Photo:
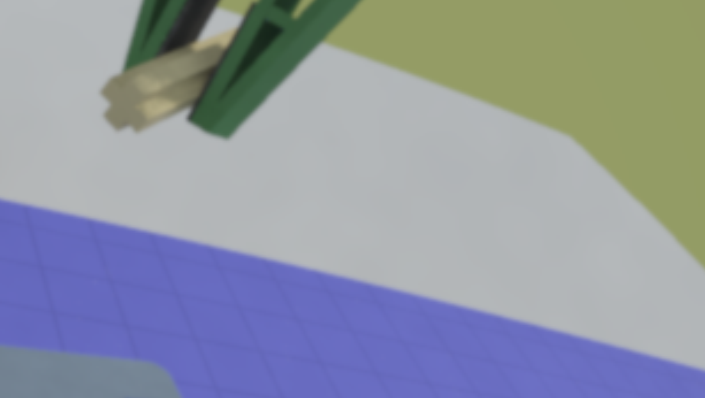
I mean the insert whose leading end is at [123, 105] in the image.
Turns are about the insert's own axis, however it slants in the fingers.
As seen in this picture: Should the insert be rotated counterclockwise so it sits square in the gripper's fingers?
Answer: yes
